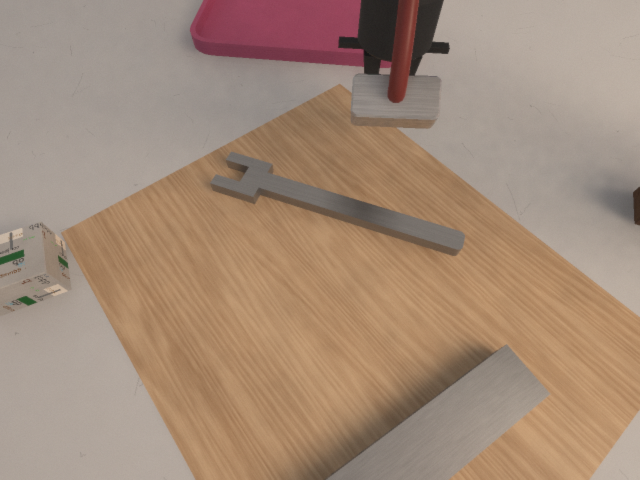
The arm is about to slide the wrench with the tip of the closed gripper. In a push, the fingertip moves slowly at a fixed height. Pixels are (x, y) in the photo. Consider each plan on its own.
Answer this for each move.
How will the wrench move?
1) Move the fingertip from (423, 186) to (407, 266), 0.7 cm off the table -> It slides, and turns clockwise by about 25° (seen from above).
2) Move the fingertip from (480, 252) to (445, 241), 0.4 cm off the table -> It slides along with almost no turn.
